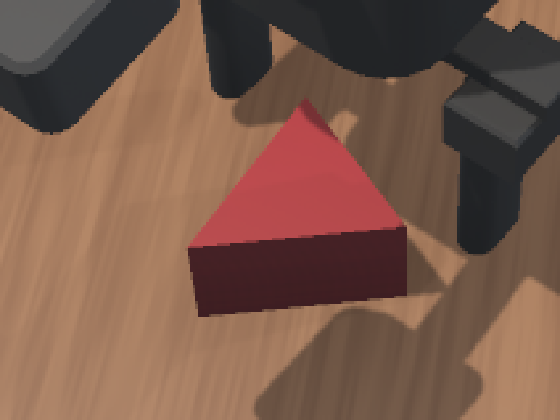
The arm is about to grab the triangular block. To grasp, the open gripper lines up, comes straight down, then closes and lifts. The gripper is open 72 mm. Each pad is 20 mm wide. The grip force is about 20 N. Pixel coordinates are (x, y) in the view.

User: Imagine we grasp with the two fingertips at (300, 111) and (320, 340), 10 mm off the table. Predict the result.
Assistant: It's held firmly, and lifts cleanly.
